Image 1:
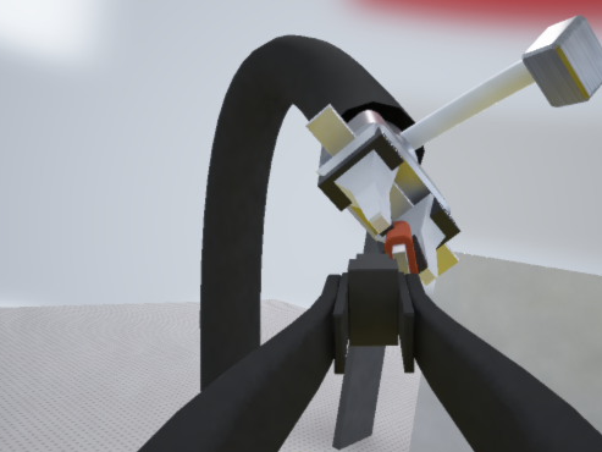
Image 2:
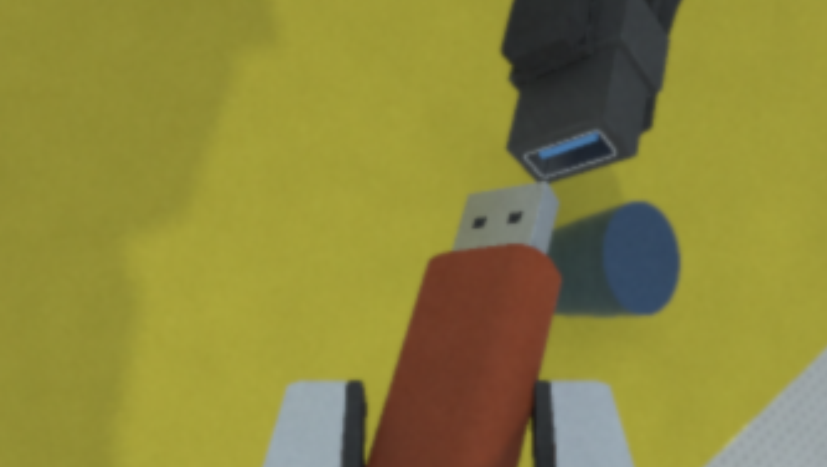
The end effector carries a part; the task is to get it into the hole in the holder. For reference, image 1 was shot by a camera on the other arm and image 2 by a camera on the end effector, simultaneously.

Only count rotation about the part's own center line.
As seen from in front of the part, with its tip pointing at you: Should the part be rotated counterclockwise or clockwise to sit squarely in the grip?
Counterclockwise

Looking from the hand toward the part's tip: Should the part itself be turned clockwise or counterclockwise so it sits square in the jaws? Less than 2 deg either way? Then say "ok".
Clockwise
